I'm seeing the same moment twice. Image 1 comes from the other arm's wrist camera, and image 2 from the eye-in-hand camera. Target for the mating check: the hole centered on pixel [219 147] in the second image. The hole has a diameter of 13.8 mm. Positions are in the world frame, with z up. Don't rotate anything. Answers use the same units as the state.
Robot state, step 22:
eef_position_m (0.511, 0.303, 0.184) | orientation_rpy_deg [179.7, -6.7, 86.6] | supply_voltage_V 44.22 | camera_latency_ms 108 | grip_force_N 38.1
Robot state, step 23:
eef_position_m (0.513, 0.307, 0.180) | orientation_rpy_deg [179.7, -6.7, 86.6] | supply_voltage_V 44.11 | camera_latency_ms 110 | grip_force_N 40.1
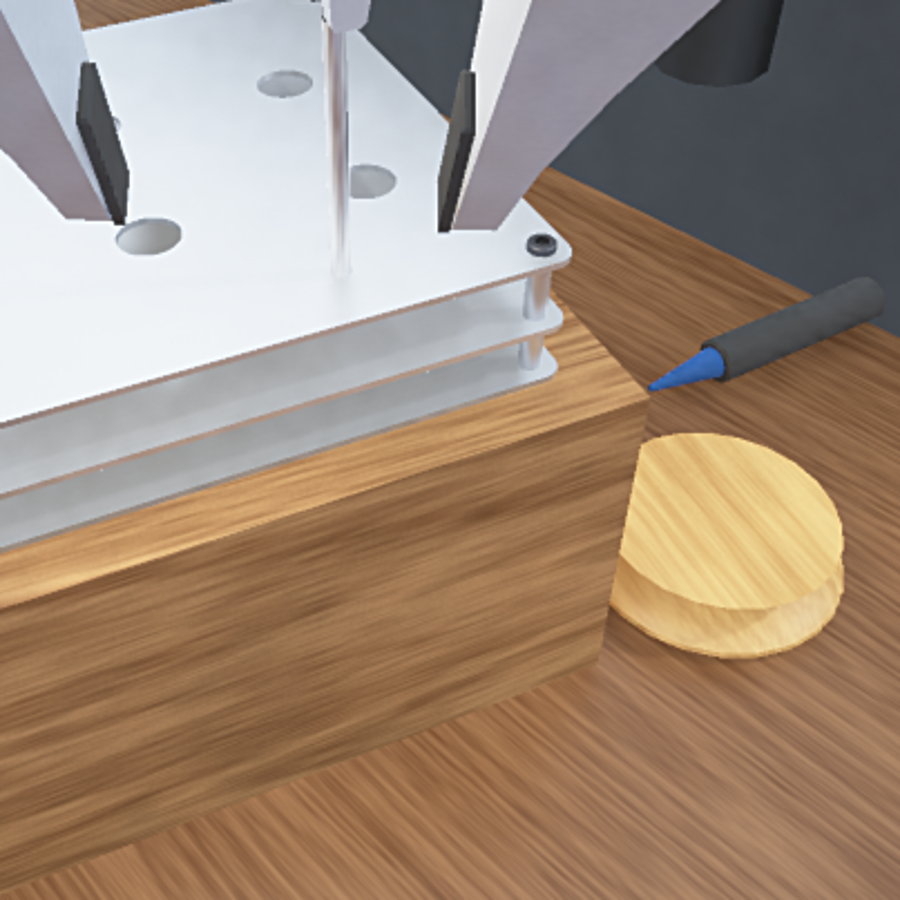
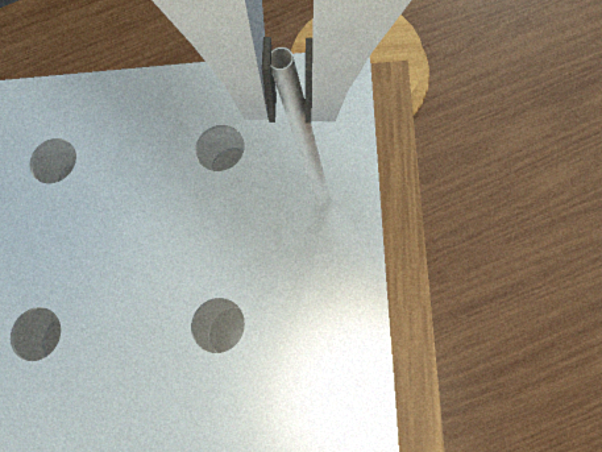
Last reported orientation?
[179.7, -6.7, 86.6]
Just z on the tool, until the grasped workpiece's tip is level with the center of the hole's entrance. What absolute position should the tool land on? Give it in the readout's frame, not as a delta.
(0.513, 0.307, 0.180)
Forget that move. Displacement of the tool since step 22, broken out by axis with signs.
(0.002, 0.004, -0.004)
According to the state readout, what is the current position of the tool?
(0.513, 0.307, 0.180)
